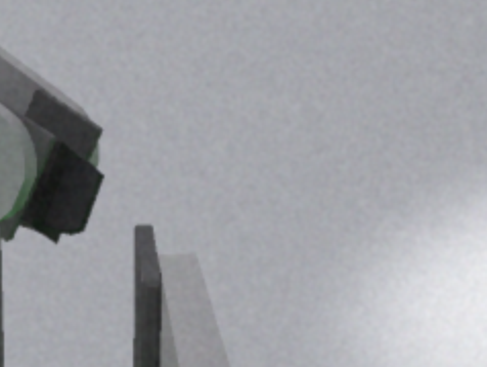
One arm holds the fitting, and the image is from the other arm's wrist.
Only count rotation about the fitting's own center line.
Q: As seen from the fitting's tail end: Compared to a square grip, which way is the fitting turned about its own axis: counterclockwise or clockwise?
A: Counterclockwise
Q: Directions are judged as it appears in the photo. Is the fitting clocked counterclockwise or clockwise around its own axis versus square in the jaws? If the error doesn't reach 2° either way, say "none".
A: Clockwise
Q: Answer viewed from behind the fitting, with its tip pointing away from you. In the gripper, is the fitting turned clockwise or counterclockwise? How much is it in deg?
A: 27° counterclockwise
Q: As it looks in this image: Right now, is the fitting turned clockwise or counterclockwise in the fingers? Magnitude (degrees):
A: 27° clockwise
